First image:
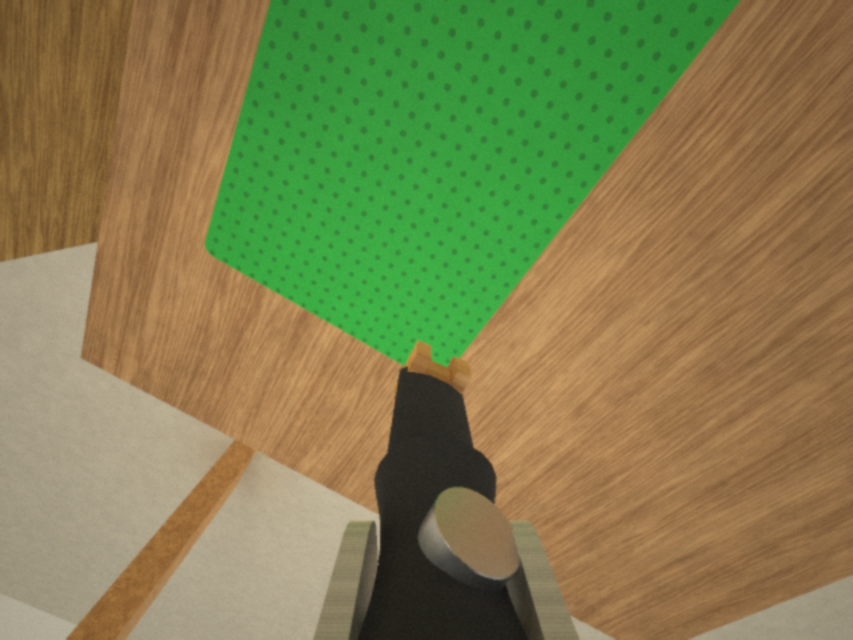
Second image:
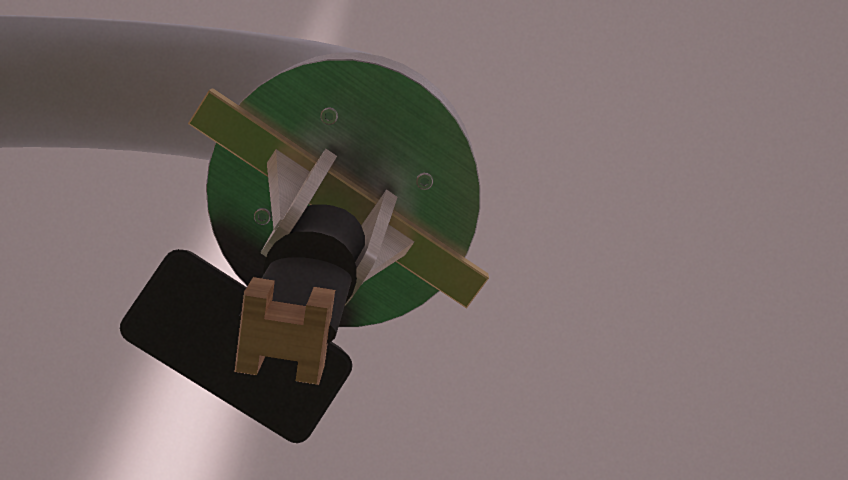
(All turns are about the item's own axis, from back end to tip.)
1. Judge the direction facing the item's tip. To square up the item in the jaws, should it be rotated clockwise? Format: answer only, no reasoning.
yes

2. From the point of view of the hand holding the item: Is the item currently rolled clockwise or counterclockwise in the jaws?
clockwise

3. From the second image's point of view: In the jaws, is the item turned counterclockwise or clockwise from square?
counterclockwise

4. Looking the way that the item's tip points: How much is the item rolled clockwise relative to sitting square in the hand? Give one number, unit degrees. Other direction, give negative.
25
